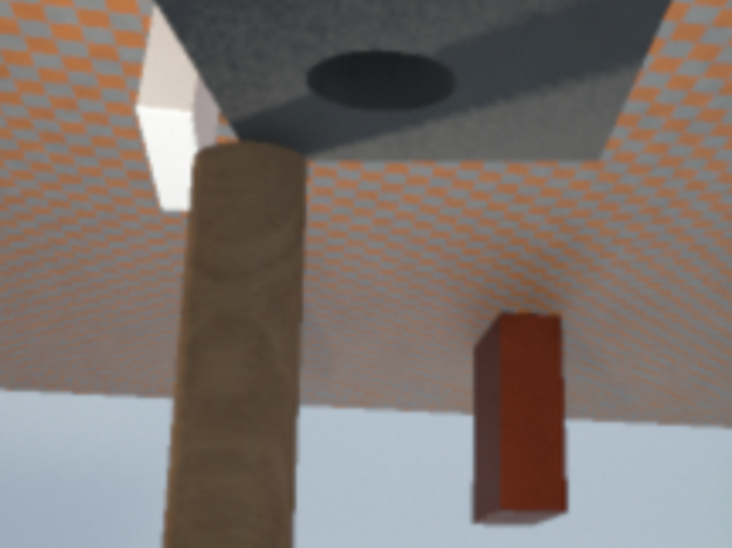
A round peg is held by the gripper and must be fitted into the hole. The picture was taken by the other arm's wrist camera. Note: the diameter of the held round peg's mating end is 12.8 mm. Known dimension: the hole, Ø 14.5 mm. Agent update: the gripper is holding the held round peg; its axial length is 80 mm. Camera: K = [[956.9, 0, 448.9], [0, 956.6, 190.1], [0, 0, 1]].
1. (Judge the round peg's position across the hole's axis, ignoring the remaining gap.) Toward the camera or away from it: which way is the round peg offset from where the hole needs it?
Away

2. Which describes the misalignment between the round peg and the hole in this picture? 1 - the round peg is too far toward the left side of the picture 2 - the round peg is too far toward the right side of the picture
1

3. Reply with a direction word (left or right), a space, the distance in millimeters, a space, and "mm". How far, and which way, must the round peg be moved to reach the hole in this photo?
right 13.1 mm

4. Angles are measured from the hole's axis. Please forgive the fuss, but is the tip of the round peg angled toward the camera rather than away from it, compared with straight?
No
